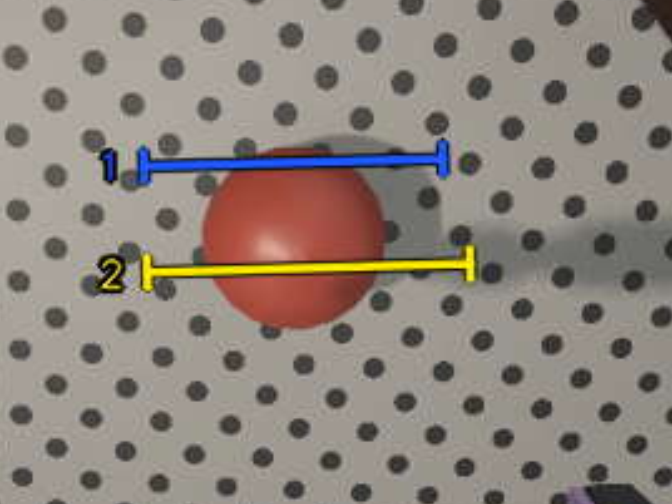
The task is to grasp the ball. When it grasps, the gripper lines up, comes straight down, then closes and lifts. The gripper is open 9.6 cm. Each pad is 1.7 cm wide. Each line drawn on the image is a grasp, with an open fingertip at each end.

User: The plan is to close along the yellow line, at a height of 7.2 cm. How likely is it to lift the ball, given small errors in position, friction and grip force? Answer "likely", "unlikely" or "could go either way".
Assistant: unlikely
